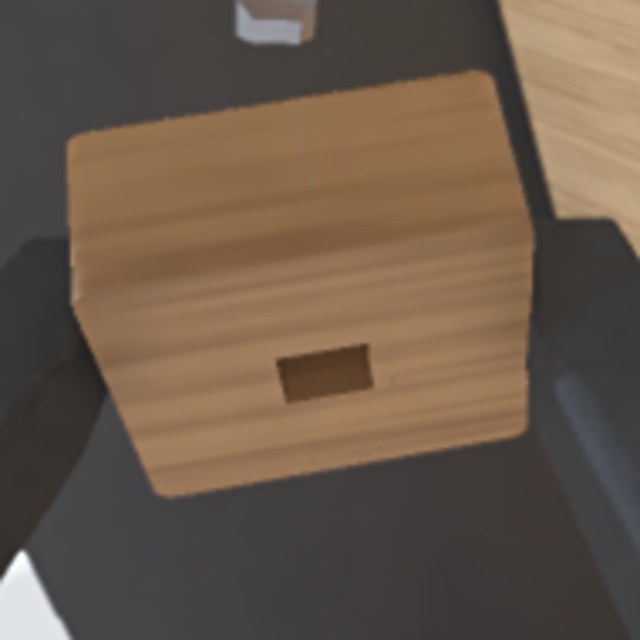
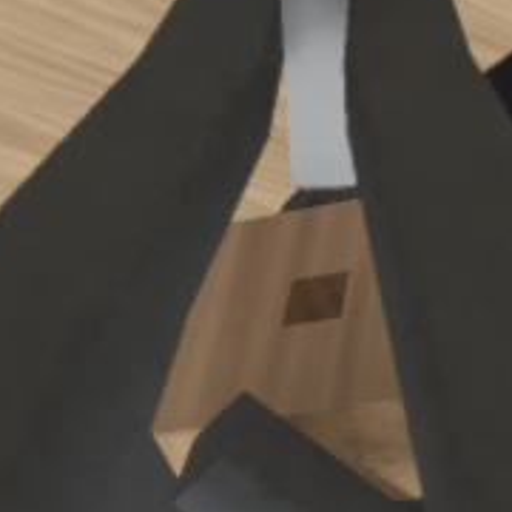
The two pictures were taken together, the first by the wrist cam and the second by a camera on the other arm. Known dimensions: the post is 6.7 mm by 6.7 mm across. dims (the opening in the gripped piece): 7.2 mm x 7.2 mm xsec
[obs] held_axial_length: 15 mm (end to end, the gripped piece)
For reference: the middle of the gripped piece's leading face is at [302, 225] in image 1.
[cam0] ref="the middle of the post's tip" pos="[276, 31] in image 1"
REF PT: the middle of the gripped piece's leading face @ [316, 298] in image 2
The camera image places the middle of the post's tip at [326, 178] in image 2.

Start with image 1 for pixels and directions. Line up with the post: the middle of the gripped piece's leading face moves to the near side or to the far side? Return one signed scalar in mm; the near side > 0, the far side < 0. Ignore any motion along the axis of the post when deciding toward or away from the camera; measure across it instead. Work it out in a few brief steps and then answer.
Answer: Image 1: leading end at [302, 225], post at [276, 31]
Image 2: leading end at [316, 298], post at [326, 178]
Let g be the gap along the axis, d the offset away from image 1's camera, and s the offset to the right in image 1
s ≈ 2.1 mm
In image 1 it looks 16.2 mm out along the axis: 0.89 g + 0.46 d = 16.2
In image 2 it looks -1.7 mm across the axis (right is positive): -0.99 d + 0.11 s = -1.7
Solving: g = 17.2 mm, d = 2.0 mm
So: 2.0

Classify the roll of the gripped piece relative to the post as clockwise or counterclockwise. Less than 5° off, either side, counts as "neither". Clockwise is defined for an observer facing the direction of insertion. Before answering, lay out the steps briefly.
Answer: Across its leading end, its midline runs from [109, 257] to [492, 193]
Matched to the post, that would run from [105, 242] to [491, 208]
So it's rolled about 7° counterclockwise
So: counterclockwise

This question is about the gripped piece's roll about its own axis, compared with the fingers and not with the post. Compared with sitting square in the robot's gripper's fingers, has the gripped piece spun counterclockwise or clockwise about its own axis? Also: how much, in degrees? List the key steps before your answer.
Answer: Across its leading end, its midline runs from [109, 257] to [492, 193]
Square in the fingers, that would run from [108, 254] to [492, 196]
So it's rolled about 1° counterclockwise
So: counterclockwise, 1°

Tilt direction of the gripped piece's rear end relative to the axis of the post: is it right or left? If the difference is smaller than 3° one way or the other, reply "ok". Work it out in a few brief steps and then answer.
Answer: Leading end at [302, 225]
10 mm back along its center line: [318, 324]
If it were straight, that would be at [303, 339]
The difference has a component of 14.0 px right
At about 12.31 px/mm, that's 14.0 / 12.31 = 1.1 mm
Its rear end leans asin(1.1 / 10) = 6° that way, so its leading end points left
So: right

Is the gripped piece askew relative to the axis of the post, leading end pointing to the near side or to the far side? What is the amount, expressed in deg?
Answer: far side, 17°

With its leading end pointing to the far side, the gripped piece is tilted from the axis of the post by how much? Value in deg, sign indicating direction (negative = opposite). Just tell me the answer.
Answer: 17
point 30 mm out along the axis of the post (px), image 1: [277, 367]
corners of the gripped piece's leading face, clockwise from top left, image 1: [61, 134], [492, 65], [492, 296], [147, 355]
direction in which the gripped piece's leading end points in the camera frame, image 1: [-0.17, -0.80, 0.57]
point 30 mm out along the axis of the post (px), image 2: [336, 400]
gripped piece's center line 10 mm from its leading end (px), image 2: [344, 358]
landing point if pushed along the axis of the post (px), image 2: [309, 168]
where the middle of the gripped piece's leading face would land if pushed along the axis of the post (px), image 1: [300, 42]

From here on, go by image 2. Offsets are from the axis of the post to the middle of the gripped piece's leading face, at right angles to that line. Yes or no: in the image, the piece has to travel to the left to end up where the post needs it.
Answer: No

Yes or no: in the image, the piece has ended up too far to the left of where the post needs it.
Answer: Yes
